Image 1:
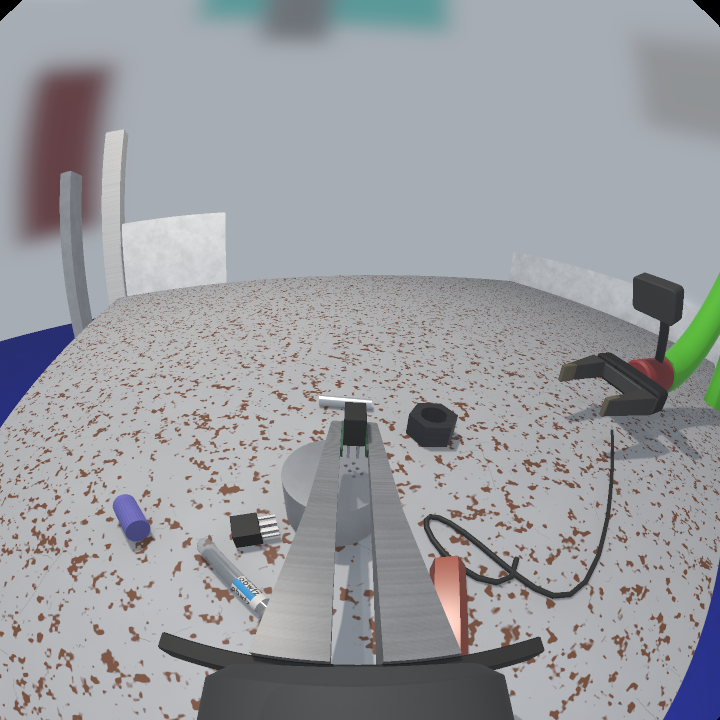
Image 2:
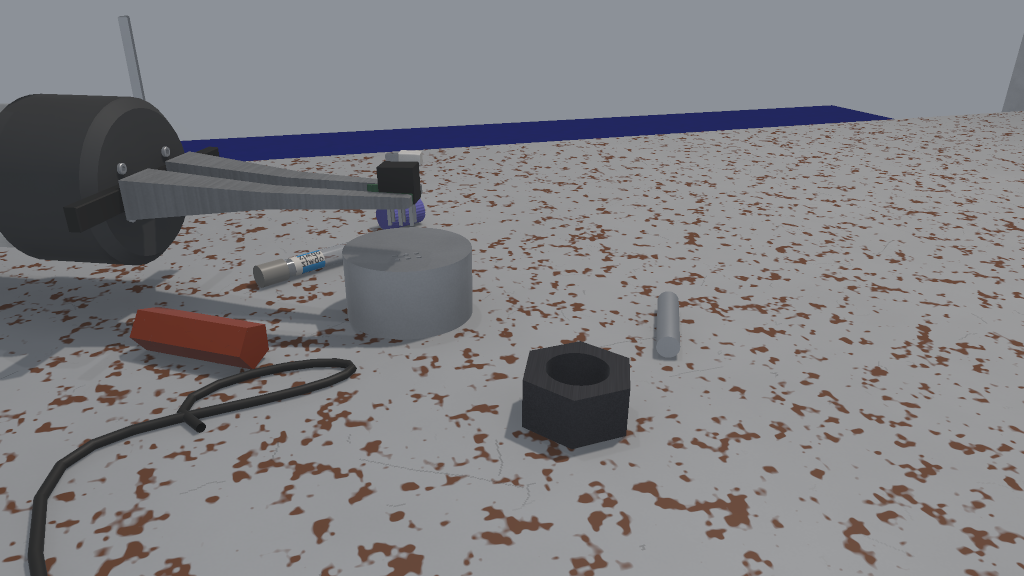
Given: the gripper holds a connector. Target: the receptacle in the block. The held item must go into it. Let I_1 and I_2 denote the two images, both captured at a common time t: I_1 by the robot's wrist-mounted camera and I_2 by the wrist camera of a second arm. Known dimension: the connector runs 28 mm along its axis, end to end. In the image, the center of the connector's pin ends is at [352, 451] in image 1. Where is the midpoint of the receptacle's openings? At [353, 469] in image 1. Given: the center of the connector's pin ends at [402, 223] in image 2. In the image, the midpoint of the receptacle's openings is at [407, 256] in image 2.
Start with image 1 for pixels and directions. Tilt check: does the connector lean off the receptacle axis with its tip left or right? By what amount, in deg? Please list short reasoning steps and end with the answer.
Tip at [352, 451]
20 mm back along its center line: [354, 422]
If it were straight, that would be at [354, 422]
The difference has a component of 0.2 px right
At about 1.93 px/mm, that's 0.2 / 1.93 = 0.1 mm
Its top leans asin(0.1 / 20) = 0° that way
Answer: 0°
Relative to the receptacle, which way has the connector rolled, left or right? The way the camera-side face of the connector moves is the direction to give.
Left
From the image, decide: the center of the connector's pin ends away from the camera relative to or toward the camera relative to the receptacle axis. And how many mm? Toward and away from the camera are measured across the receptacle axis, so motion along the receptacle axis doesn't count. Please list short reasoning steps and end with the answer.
Image 1: tip at [352, 451], receptacle at [353, 469]
Image 2: tip at [402, 223], receptacle at [407, 256]
Let g be the gap along the axis, d the offset away from image 1's camera, and s the offset to the right in image 1
s ≈ -1.2 mm
In image 1 it looks 10.2 mm out along the axis: 0.72 g + 0.69 d = 10.2
In image 2 it looks 15.2 mm out along the axis: 0.93 g - 0.11 d - 0.34 s = 15.2
Solving: g = 15.7 mm, d = -1.6 mm
Answer: Toward, 1.6 mm
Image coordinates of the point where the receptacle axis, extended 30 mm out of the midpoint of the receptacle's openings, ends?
[356, 429]
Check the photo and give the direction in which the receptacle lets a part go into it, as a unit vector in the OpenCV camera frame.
[-0.06, 0.90, 0.43]
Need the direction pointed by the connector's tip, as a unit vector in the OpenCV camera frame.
[-0.06, 0.89, 0.46]
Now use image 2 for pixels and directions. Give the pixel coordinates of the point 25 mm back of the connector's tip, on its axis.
[398, 169]
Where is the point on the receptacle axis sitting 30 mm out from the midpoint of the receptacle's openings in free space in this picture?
[403, 193]
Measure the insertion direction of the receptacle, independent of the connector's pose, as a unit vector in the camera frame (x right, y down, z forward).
[-0.01, 0.92, 0.40]
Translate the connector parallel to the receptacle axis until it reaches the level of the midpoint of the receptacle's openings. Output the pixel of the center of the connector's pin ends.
[404, 255]
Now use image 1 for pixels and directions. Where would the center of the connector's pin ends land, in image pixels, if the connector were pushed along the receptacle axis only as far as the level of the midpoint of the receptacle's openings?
[351, 471]
